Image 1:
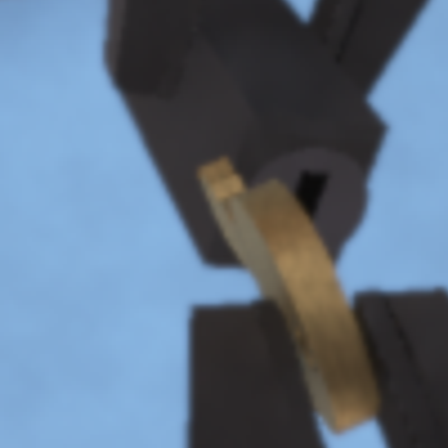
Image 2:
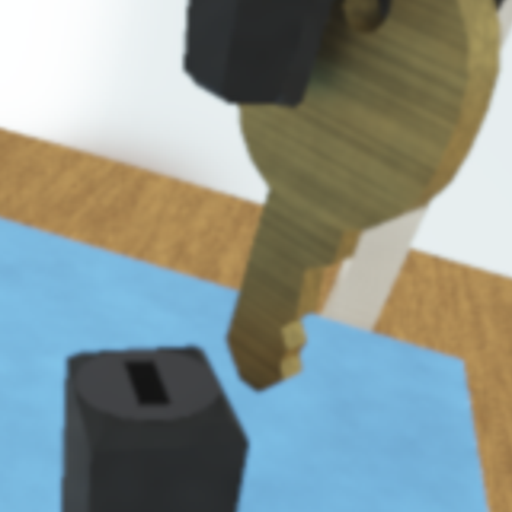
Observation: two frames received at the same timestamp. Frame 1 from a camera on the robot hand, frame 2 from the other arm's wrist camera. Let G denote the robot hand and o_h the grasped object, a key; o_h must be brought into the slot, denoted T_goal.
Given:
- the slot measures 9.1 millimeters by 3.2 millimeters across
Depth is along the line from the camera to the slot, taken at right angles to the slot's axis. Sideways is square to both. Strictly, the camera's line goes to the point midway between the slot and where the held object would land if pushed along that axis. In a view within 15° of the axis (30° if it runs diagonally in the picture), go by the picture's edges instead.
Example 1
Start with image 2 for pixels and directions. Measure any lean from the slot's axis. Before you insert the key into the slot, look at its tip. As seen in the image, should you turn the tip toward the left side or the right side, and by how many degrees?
The right side, 6 degrees

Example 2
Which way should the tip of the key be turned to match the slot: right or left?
Right

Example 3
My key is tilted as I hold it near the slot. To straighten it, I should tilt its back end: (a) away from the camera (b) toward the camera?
a

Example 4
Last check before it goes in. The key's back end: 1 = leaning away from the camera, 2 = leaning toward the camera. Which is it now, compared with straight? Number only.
2

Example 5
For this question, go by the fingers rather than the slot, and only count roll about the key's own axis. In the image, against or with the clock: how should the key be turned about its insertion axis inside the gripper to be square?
with the clock

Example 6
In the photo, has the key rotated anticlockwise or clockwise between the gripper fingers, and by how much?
It has rotated 18° anticlockwise between the fingers.

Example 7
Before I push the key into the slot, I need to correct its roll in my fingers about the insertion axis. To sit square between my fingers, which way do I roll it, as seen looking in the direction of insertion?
Clockwise

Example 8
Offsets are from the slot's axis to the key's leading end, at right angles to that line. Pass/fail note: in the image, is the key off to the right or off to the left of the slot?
Off to the right

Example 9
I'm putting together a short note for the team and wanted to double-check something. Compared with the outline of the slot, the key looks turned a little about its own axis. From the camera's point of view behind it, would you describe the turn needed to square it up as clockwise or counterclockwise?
Clockwise

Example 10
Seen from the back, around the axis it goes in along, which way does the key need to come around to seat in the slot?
Clockwise
